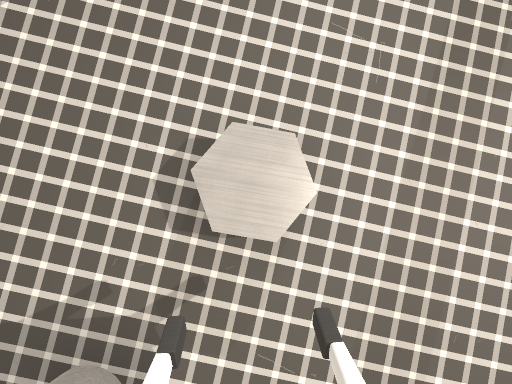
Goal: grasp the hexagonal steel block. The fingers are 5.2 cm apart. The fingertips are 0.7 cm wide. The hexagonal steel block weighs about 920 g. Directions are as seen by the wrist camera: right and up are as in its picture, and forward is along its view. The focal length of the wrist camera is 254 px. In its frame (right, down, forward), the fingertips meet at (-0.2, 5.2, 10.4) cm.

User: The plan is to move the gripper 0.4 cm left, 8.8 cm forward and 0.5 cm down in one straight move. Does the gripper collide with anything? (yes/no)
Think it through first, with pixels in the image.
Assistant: Path of the gripper's tip: (250, 319) to (248, 267)
Height above the table: 6.8 cm to -2.0 cm
After 6.8 cm, a finger hits the table at (208, 282).
Answer: yes

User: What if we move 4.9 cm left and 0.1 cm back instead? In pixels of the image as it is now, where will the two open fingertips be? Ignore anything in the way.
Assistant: (62, 324) and (192, 317)

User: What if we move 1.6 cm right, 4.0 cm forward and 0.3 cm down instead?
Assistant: (233, 292) and (323, 287)
